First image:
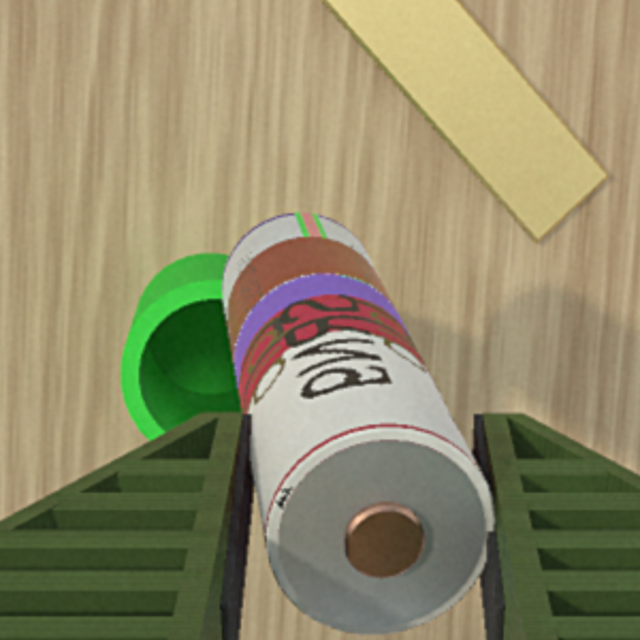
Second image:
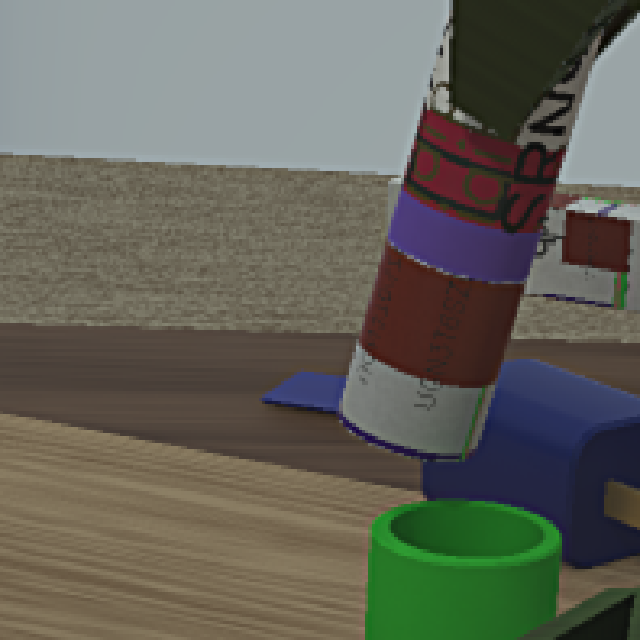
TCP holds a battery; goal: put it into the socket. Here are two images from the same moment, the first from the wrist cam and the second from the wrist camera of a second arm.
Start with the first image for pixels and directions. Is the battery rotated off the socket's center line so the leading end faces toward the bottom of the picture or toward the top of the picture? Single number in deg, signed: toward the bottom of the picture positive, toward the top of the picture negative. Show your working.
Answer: Leading end at (298, 285)
50 mm back along its center line: (356, 457)
If it were straight, that would be at (342, 341)
The difference has a component of 118.4 px toward the bottom of the picture
At about 11.3 px/mm, that's 118.4 / 11.3 = 10.5 mm
Its back end leans asin(10.5 / 50) = 12° that way, so its leading end points toward the top of the picture
Answer: -12
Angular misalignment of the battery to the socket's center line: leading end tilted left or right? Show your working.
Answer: Leading end at (298, 285)
50 mm back along its center line: (356, 457)
If it were straight, that would be at (342, 341)
The difference has a component of 15.3 px right
At about 11.41 px/mm, that's 15.3 / 11.41 = 1.3 mm
Its back end leans asin(1.3 / 50) = 1° that way, so its leading end points left
Answer: left
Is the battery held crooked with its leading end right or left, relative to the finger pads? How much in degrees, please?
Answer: left, 8 degrees
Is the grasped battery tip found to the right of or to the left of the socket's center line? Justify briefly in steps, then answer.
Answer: Leading end at (298, 285), socket at (216, 375)
Gap along the axis ≈ 8.0 mm
Pushed straight in, it lands at (293, 279)
Its miss has a component of 78.1 px right
Scale that way ≈ 7.94 px/mm
Offset = 78.1 / 7.94 = 9.8 mm
Answer: right
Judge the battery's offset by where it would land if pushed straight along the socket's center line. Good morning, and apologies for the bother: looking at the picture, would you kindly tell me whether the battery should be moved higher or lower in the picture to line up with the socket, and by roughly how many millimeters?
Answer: Lower, by 12.0 mm
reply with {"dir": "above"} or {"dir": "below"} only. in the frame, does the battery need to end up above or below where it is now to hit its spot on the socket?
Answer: {"dir": "below"}
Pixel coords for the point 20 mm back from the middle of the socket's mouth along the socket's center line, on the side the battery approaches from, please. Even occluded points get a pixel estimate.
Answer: (219, 403)
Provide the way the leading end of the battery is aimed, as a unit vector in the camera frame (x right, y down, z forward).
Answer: [-0.14, -0.35, 0.92]
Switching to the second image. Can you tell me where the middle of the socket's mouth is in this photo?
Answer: (467, 530)
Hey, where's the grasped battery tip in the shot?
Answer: (406, 434)
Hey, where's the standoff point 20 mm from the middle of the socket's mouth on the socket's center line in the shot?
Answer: (477, 378)
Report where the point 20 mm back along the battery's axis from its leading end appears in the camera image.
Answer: (448, 291)
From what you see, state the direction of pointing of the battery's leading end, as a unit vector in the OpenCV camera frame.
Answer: [-0.32, 0.89, 0.32]
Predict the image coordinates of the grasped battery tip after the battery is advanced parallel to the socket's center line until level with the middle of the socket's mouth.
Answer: (403, 492)
